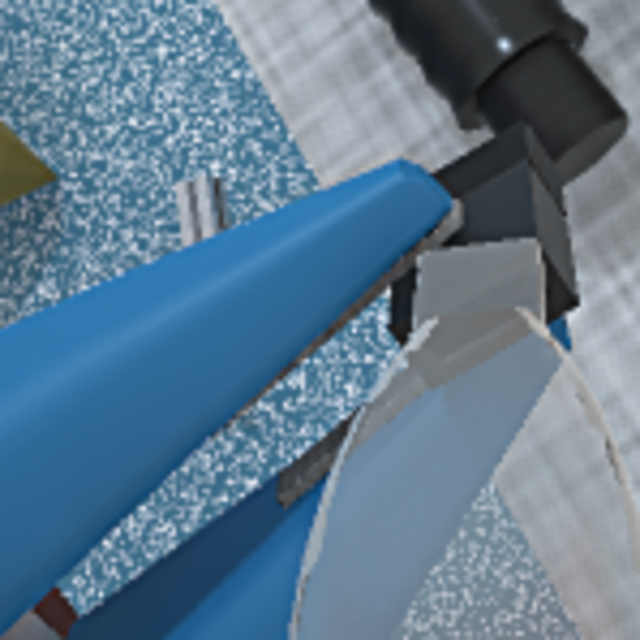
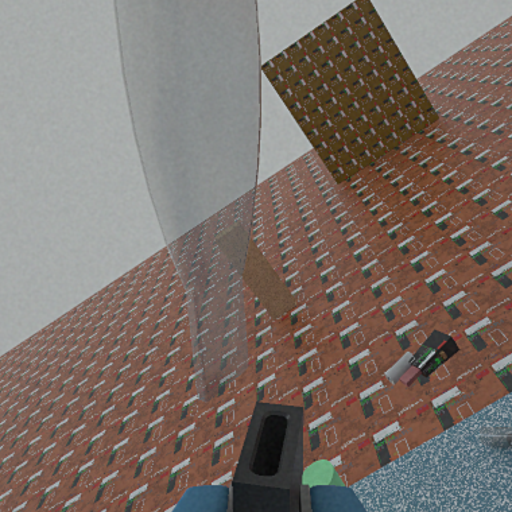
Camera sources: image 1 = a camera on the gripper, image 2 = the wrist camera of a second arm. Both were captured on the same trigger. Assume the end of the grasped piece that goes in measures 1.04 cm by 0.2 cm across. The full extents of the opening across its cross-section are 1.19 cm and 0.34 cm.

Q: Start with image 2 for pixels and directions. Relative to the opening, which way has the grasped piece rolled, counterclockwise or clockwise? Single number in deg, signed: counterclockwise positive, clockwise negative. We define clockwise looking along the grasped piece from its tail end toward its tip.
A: -24
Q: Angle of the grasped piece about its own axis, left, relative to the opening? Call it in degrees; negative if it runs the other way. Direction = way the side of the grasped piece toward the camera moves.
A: 24
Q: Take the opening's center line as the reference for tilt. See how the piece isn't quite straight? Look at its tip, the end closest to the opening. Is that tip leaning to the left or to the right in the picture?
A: Right
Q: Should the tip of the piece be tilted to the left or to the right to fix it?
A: The tip should be tilted to the left.
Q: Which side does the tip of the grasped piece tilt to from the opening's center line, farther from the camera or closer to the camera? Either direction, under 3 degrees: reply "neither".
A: neither
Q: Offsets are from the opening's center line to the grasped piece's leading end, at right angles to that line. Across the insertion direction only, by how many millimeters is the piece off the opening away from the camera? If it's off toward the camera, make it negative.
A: +6 mm
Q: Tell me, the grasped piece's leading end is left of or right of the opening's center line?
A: Left
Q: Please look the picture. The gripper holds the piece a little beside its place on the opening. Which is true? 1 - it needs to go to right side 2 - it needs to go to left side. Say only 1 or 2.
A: 1
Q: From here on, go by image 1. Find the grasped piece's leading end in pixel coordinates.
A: (480, 254)
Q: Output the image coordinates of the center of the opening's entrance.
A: (483, 317)
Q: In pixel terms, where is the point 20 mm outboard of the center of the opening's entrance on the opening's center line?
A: (488, 440)
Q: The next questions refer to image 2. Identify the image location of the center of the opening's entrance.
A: (271, 440)
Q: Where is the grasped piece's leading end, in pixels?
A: (224, 382)
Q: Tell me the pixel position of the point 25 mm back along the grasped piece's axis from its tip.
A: (209, 221)
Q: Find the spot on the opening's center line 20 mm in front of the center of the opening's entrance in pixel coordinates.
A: (270, 312)
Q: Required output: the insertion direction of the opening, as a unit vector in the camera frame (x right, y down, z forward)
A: [0.01, 0.96, 0.27]
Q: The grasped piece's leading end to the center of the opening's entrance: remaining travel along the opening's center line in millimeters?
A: 6 mm
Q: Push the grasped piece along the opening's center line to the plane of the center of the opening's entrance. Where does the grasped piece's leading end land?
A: (225, 414)
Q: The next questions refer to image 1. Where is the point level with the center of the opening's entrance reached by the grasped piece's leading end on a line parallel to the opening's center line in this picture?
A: (479, 226)
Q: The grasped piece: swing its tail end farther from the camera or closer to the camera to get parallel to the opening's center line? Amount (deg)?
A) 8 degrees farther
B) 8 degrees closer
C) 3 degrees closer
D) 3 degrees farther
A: D
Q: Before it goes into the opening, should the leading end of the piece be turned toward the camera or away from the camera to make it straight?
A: toward
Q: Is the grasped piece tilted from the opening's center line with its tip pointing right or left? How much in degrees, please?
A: 1 degree right
